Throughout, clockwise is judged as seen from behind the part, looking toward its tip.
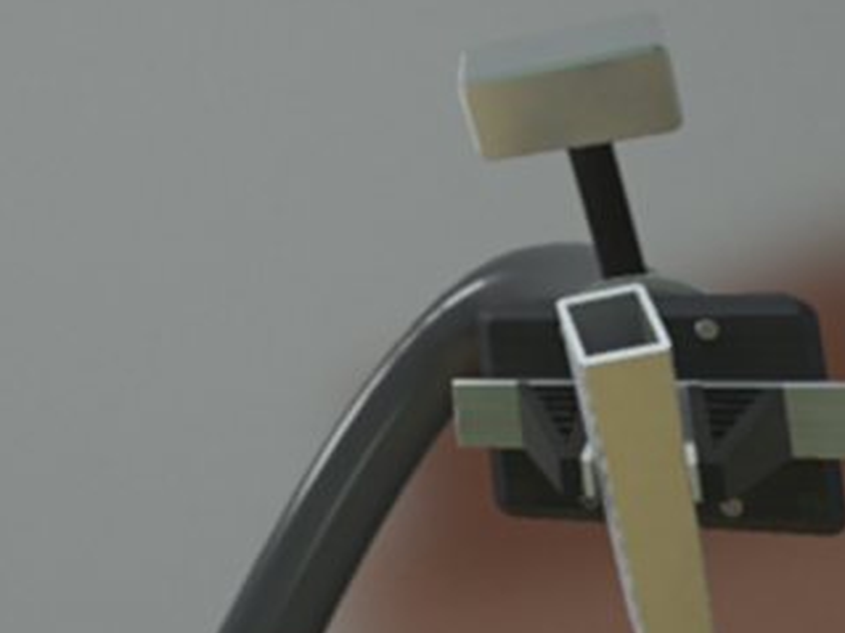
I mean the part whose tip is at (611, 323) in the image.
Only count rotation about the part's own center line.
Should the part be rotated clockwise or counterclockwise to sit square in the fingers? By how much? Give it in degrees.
counterclockwise, 14°
